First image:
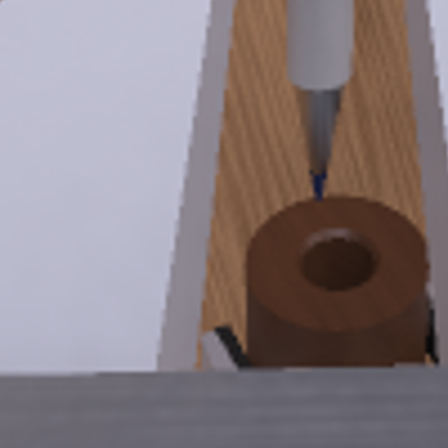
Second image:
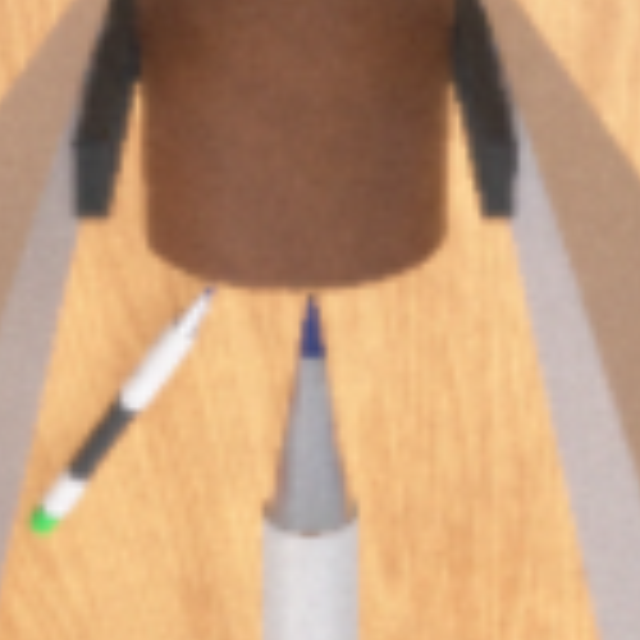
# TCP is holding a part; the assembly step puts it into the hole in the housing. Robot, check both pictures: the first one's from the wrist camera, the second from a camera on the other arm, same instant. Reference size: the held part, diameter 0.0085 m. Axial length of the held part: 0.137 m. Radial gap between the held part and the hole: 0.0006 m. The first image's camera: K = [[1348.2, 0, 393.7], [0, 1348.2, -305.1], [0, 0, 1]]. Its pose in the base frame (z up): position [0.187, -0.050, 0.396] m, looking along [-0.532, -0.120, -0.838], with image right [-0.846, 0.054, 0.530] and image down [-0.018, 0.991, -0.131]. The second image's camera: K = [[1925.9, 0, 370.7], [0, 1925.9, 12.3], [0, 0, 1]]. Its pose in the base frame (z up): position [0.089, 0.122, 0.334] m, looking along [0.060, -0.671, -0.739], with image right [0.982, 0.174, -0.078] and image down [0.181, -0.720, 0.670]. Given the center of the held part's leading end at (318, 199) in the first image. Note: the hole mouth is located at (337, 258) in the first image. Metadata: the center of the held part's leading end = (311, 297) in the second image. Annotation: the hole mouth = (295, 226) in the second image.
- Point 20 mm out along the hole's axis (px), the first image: (339, 134)
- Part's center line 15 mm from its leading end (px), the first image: (319, 105)
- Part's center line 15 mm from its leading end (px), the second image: (311, 455)
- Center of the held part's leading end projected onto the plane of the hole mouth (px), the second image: (312, 210)
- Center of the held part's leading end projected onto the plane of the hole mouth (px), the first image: (318, 246)

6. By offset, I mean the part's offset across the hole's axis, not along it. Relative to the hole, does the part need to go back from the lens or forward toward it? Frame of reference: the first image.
Forward toward the lens, 2 mm.

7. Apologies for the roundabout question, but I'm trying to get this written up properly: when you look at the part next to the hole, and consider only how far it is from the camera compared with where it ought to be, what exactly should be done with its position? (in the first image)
Move it closer to the camera
